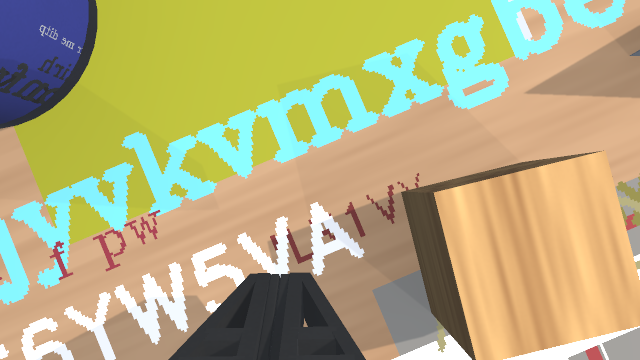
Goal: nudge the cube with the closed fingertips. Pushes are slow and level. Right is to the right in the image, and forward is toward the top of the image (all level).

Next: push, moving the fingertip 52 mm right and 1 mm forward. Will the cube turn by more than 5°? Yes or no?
Yes
